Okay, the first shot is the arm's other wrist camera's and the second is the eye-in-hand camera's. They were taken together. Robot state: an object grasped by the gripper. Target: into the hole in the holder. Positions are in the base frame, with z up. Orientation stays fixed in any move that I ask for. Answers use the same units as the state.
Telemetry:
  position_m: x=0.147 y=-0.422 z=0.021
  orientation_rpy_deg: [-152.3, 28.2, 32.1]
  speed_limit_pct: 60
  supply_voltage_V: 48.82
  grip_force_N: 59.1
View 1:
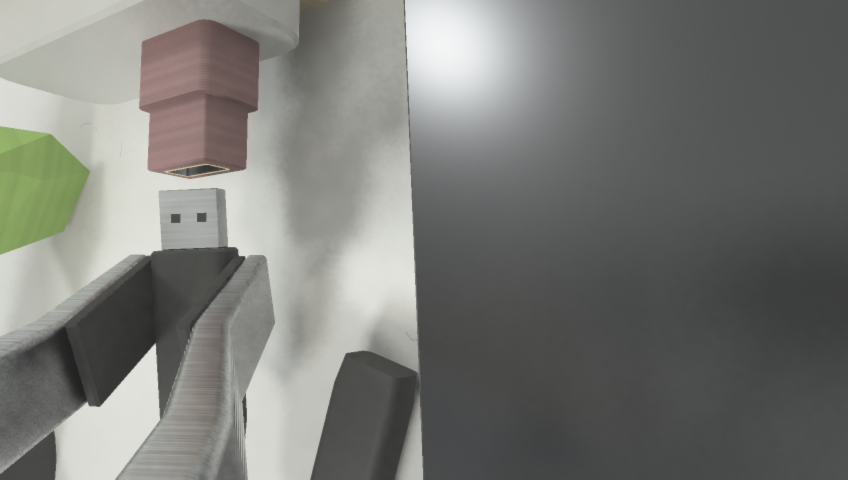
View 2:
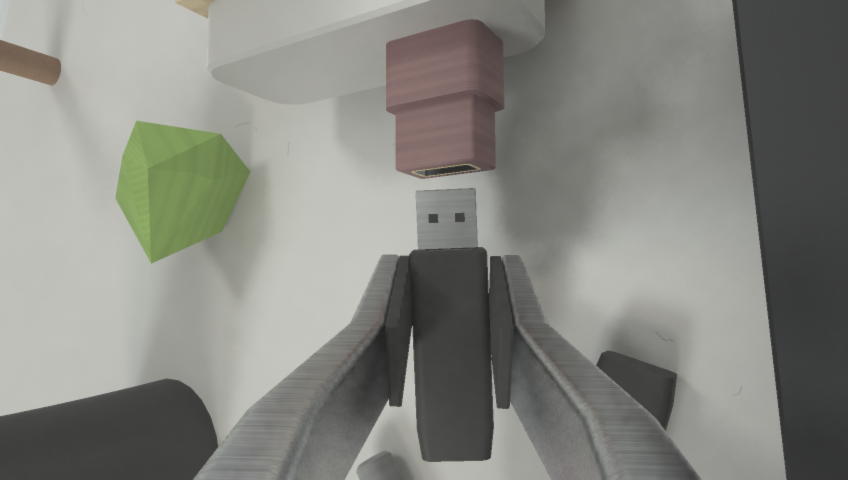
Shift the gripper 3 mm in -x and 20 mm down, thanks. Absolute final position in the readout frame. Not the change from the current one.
x=0.144 y=-0.422 z=0.001
